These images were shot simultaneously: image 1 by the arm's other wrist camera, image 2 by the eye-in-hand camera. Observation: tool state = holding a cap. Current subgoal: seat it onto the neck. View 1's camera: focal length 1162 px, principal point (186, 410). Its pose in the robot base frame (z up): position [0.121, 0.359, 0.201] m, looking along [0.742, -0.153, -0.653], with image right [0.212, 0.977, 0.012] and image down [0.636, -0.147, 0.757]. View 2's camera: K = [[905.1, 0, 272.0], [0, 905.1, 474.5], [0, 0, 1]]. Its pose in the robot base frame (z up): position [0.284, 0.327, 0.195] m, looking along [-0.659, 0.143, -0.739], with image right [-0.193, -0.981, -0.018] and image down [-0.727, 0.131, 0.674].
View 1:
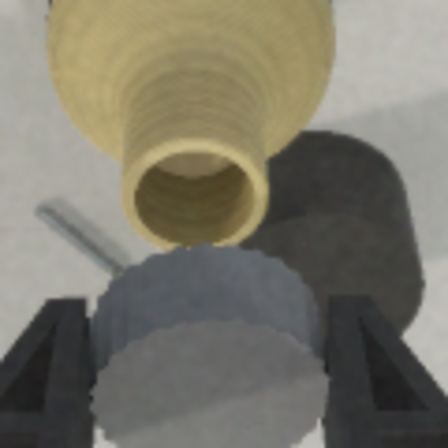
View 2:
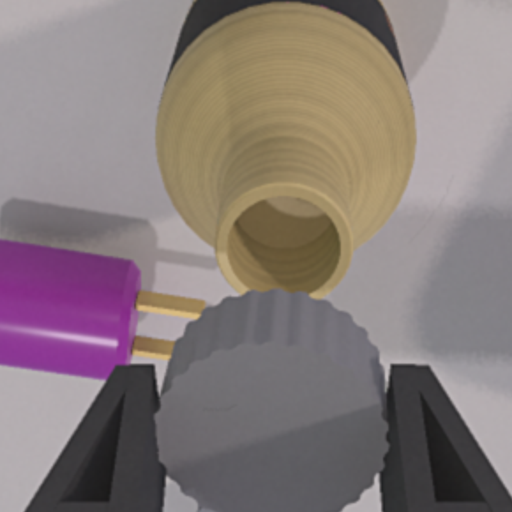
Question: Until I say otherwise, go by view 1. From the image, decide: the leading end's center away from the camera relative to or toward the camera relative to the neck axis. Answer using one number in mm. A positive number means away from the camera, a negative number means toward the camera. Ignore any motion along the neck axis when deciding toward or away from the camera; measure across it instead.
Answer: -3.5

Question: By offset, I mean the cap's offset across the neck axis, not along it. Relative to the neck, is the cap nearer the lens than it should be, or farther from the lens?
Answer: Nearer

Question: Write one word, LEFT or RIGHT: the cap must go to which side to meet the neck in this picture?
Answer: LEFT

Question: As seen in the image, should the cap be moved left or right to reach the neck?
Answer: Left

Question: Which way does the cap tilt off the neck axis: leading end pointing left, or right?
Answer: Left

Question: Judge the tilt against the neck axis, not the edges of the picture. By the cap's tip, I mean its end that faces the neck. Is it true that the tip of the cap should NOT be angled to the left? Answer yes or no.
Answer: yes

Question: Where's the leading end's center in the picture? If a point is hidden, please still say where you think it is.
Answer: (204, 328)

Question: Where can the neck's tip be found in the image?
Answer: (194, 200)

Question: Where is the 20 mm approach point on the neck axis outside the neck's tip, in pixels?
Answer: (197, 302)

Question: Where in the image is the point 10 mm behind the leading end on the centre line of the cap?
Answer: (209, 392)

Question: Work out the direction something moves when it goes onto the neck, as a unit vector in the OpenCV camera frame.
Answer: [-0.01, -0.76, 0.65]

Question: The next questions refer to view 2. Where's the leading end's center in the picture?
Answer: (275, 385)

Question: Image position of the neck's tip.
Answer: (283, 250)

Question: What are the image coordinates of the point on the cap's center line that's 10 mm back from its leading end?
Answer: (271, 435)

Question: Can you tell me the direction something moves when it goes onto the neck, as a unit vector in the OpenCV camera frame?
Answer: [0.02, -0.67, 0.74]

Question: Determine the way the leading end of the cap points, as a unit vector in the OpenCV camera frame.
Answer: [0.06, -0.65, 0.76]

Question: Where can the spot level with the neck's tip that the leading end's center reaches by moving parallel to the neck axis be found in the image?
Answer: (278, 271)

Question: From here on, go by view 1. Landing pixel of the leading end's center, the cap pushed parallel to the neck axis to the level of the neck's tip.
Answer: (199, 179)
